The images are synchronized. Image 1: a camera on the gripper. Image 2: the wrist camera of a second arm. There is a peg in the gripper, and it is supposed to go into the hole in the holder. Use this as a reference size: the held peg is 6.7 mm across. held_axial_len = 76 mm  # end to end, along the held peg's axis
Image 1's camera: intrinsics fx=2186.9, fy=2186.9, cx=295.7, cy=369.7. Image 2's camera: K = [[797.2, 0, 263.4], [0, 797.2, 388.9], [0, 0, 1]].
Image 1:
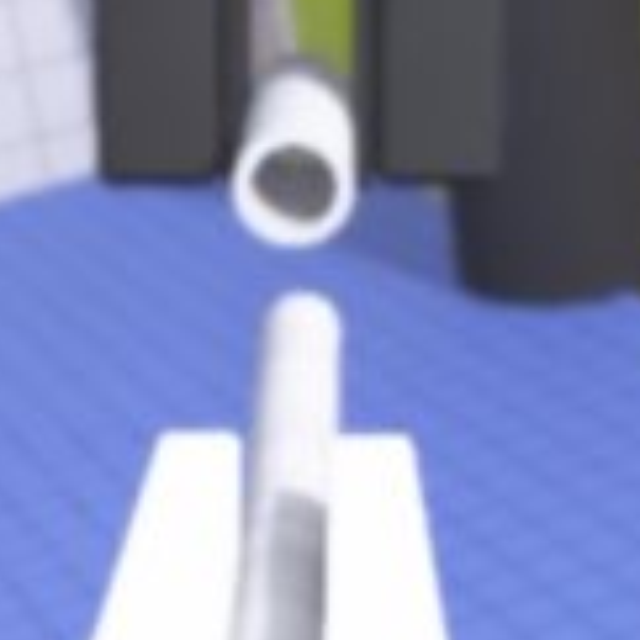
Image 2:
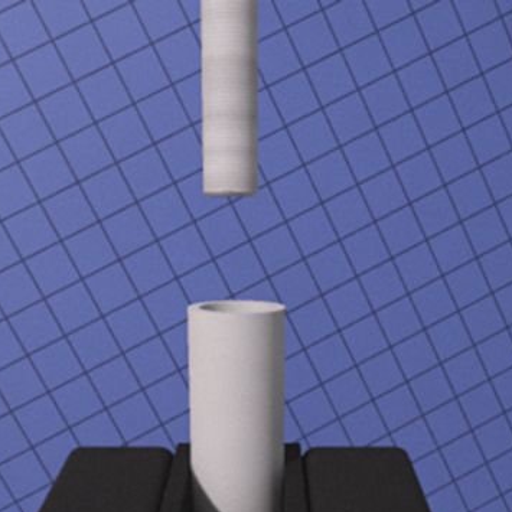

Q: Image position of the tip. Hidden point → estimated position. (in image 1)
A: (300, 327)

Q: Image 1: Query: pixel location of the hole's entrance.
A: (293, 187)

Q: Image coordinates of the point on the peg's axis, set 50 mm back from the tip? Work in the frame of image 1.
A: (283, 573)

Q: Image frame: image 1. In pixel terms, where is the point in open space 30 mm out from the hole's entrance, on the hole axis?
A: (284, 277)

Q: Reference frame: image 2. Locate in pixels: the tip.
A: (230, 196)

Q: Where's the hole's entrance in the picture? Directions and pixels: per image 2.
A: (236, 306)

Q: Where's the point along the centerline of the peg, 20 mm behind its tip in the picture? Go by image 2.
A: (229, 21)

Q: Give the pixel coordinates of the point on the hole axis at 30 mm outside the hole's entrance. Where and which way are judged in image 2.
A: (234, 22)

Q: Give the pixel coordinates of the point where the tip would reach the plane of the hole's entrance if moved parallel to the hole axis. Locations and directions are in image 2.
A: (231, 296)

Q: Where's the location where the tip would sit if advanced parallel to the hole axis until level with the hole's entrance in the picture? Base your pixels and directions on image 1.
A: (303, 289)

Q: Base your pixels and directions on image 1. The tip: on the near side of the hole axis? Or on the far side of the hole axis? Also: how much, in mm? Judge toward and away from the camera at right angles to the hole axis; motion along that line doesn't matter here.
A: Far side, 10 mm

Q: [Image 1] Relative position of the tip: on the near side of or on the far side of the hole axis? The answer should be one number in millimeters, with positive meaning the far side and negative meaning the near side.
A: 10

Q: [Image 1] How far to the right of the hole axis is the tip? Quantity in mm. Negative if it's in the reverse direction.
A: 2

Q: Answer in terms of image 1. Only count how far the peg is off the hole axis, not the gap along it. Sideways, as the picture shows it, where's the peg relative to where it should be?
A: Too far right

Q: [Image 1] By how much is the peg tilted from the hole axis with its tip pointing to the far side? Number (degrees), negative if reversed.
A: -2

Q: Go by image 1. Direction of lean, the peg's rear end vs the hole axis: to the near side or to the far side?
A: Far side

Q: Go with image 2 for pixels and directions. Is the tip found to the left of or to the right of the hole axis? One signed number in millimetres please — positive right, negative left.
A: -1
